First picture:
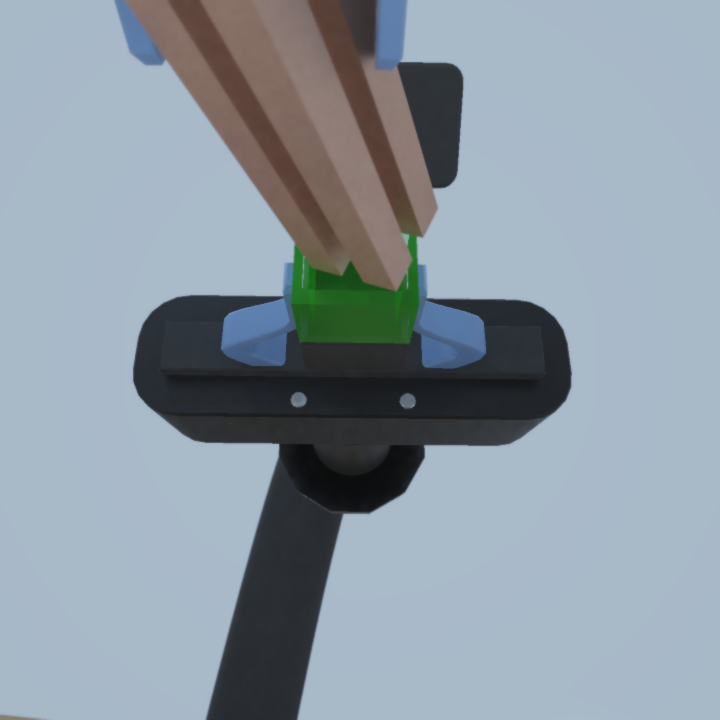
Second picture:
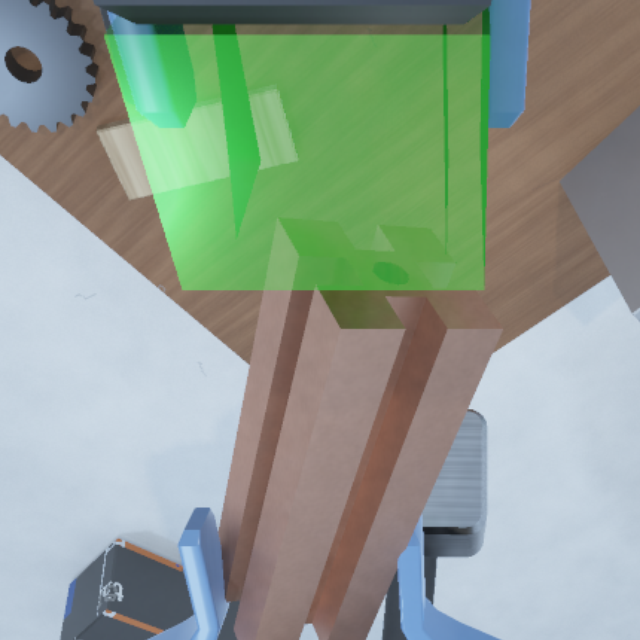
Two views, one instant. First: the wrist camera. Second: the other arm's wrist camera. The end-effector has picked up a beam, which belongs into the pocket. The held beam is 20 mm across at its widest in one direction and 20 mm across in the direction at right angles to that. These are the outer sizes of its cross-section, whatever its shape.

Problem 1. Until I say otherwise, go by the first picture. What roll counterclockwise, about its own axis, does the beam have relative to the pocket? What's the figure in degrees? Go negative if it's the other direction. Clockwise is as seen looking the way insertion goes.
-26

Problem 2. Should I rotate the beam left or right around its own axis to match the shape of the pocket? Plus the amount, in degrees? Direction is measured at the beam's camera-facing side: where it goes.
right, 26 degrees

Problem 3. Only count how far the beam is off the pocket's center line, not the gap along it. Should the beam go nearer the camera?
No

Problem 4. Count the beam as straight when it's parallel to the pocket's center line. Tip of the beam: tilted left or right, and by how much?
Right by 19°

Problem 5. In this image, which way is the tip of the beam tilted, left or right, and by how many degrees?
Right, 19 degrees

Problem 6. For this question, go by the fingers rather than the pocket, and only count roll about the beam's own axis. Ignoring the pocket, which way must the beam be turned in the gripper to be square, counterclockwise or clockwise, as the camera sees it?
It must be turned counterclockwise in the gripper.

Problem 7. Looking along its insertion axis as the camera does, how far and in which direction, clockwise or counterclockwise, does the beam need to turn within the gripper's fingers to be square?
It needs to turn 27° counterclockwise in the fingers.

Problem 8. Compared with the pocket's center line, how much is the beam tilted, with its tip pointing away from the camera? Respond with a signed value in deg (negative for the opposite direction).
-3

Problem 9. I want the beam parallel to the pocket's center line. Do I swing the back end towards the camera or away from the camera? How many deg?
towards, 3 degrees
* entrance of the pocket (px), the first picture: x=355, y=249
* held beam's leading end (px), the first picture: x=374, y=238
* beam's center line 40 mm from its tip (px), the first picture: x=292, y=70
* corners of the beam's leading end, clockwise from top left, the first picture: x=354, y=191, x=438, y=208, x=396, y=291, x=312, y=267
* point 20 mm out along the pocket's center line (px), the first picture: x=357, y=191
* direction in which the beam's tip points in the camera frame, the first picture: [0.31, 0.40, 0.86]
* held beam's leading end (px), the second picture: x=390, y=273
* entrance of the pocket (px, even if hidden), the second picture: x=346, y=210
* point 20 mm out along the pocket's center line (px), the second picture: x=364, y=366
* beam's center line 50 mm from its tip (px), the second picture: x=304, y=552
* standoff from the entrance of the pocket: 9.4 mm
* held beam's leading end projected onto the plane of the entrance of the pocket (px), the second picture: x=384, y=193
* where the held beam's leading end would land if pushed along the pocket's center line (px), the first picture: x=372, y=262

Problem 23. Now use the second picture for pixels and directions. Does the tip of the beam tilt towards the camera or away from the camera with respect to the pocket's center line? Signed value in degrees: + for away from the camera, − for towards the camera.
2

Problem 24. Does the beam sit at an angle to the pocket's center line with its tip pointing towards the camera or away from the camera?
away
